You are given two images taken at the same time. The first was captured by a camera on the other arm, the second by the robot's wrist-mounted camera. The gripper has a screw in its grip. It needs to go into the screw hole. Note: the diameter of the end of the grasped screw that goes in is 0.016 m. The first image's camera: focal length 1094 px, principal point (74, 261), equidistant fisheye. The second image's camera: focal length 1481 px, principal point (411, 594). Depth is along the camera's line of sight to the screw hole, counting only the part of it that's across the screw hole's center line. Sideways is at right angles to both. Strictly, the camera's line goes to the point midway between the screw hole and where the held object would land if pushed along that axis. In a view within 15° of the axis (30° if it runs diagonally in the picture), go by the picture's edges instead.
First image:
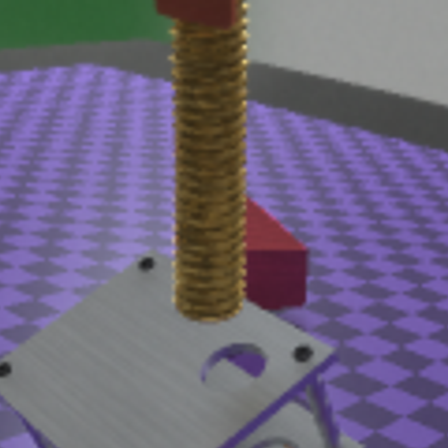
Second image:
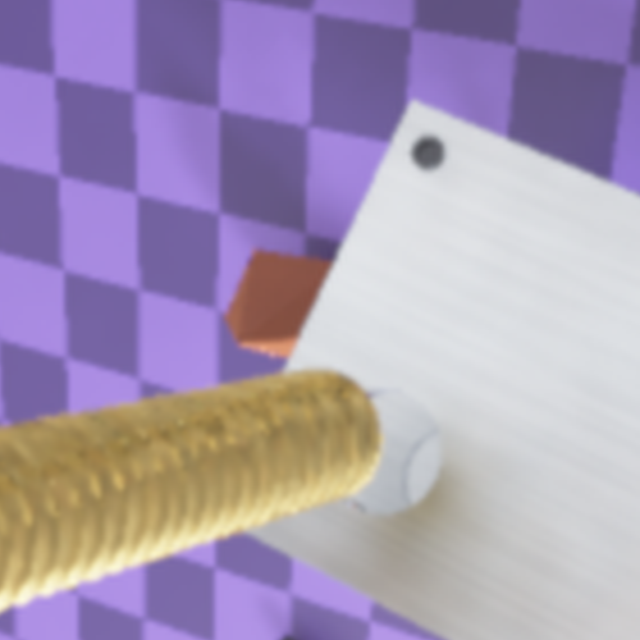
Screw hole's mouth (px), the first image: (233, 367)
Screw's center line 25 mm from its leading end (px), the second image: (200, 465)
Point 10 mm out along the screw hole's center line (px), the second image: (356, 442)
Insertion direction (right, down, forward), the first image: [0.37, 0.76, 0.53]

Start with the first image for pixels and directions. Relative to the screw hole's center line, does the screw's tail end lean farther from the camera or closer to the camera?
Farther

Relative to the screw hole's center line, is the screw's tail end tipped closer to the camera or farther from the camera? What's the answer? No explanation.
Farther
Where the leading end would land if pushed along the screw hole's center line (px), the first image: (233, 366)
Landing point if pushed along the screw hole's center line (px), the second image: (381, 452)
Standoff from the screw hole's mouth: 19.3 mm
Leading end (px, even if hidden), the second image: (329, 432)

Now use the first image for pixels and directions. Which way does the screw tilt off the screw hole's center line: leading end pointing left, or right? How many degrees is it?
19.4 degrees left

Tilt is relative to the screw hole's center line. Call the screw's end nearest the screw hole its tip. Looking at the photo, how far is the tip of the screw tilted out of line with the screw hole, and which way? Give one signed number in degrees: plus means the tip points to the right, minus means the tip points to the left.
-19.4°
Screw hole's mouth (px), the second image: (381, 451)
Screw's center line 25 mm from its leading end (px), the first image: (209, 206)
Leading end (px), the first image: (208, 306)

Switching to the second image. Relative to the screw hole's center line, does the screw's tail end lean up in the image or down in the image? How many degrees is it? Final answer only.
18.6 degrees down

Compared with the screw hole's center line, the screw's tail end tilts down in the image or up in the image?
Down

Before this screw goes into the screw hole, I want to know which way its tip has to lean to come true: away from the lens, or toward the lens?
Away from the lens
